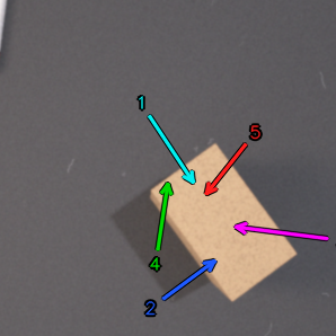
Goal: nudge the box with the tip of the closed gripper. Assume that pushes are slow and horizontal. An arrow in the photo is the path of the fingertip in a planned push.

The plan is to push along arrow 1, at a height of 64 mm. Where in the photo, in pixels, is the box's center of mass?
[213, 221]

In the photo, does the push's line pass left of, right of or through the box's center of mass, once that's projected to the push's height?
Through it

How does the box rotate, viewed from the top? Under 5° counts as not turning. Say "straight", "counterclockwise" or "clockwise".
straight
